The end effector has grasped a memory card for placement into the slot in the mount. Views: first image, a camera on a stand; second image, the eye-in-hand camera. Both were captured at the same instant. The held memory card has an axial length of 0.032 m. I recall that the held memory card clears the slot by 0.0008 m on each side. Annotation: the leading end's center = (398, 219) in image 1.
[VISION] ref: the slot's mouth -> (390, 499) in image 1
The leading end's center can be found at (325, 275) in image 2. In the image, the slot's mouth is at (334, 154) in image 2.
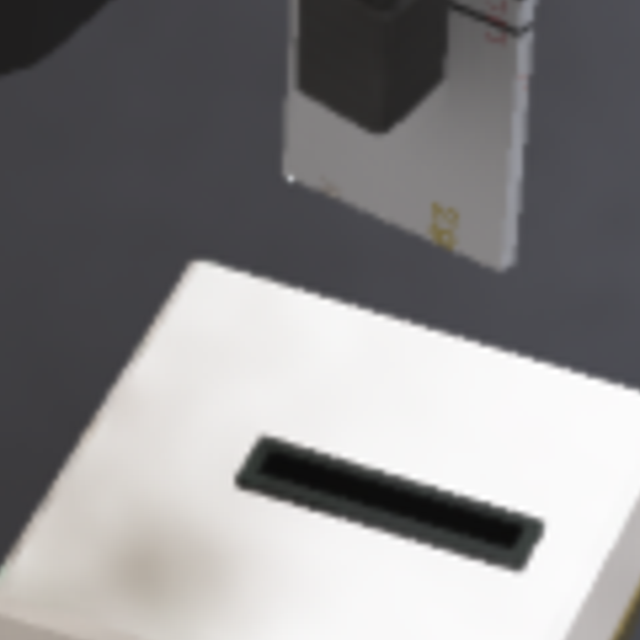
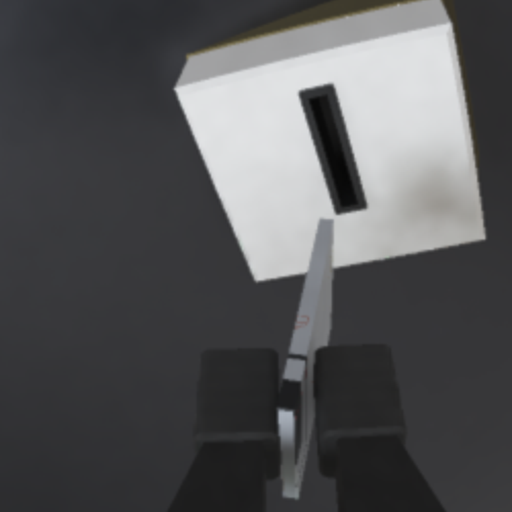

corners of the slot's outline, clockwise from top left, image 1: (270, 448), (526, 526), (512, 550), (255, 472)
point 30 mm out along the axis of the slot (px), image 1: (406, 256)
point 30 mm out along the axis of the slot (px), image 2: (334, 256)
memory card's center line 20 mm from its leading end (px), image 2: (304, 382)
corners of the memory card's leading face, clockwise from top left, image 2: (319, 217), (334, 218), (330, 325), (318, 323)
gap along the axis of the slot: 32.4 mm
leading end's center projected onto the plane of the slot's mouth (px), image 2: (327, 162)
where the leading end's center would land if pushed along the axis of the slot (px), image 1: (382, 482)
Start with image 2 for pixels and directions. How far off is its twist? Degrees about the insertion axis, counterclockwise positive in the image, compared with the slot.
-15.2
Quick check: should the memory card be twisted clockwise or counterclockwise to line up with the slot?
counterclockwise
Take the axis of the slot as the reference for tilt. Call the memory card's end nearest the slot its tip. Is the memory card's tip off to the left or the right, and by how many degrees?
The right, 7.2°
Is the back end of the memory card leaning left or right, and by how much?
Left, 7.2°
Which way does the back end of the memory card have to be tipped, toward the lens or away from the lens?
Toward the lens
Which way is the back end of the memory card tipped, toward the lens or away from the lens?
Away from the lens
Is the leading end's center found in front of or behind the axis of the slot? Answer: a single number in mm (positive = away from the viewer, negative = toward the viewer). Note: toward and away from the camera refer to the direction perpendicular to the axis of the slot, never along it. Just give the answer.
+1.9
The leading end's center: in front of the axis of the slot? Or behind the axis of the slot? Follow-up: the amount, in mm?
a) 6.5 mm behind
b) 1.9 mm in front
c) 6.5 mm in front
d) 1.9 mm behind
d
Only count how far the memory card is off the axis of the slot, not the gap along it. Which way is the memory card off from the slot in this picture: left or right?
left
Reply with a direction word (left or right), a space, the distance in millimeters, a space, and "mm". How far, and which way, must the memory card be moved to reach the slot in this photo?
right 1.3 mm
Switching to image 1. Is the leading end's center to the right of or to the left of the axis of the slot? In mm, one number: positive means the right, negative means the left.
-0.9
